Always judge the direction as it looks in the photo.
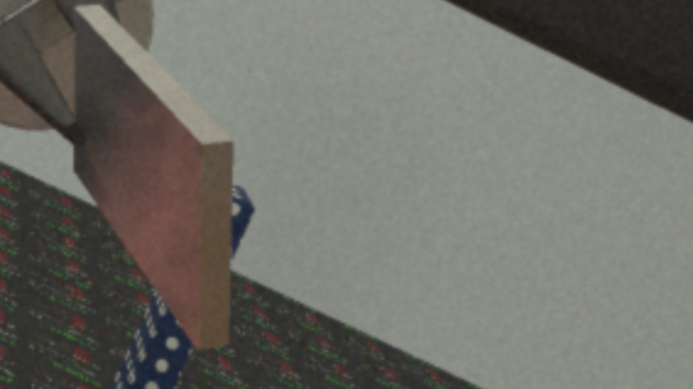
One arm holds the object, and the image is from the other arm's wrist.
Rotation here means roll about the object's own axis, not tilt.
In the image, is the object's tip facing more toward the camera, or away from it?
toward
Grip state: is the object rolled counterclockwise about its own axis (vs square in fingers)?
no
